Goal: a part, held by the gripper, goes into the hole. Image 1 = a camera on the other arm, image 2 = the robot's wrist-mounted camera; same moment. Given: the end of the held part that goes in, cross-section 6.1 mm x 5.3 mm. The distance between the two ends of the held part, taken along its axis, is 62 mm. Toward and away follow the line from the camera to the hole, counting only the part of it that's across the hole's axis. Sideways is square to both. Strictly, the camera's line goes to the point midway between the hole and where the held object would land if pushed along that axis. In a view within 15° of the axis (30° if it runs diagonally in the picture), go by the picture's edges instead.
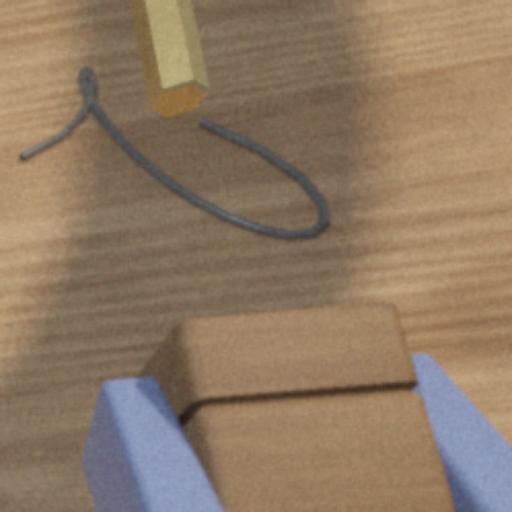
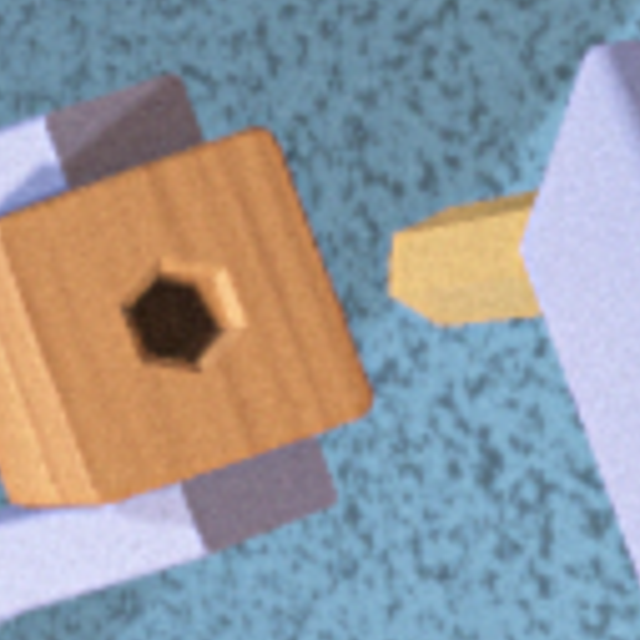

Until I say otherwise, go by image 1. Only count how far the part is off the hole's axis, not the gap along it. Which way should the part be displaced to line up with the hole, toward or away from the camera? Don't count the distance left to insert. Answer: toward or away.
toward
